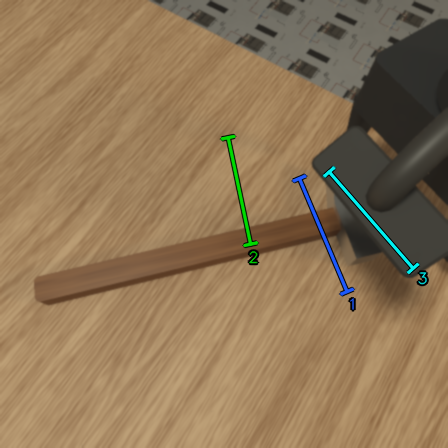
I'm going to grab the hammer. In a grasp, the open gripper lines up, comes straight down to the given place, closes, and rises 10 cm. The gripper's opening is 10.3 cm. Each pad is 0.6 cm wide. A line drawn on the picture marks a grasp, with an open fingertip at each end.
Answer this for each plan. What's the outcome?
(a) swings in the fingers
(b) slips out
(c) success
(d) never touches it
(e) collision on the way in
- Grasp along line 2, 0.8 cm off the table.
e
